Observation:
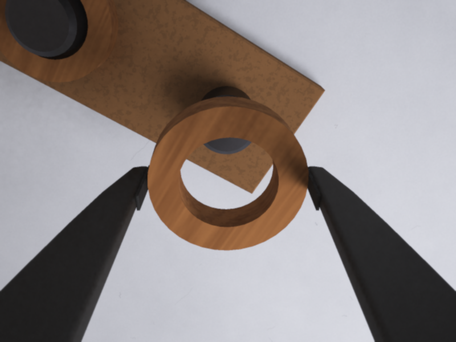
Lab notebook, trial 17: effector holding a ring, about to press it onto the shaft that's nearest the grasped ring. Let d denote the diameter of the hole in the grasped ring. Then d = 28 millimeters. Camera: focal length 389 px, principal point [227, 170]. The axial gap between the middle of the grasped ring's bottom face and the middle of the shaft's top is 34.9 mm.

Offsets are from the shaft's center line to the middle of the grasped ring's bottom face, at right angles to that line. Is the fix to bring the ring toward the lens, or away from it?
Toward the lens, 1.3 mm.
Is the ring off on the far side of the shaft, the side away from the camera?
Yes
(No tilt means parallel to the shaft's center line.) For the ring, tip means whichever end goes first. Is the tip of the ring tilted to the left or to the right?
The tip is tilted to the left.
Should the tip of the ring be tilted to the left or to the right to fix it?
The tip should be tilted to the right.
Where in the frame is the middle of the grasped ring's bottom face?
[226, 169]
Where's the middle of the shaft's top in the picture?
[226, 127]
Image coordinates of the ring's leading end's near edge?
[224, 96]
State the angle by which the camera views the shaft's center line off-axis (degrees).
19 deg
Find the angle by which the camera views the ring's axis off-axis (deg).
25 deg
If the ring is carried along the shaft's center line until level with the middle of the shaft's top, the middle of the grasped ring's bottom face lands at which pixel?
[225, 130]
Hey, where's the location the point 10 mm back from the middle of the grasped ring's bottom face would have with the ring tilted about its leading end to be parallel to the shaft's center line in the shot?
[227, 184]
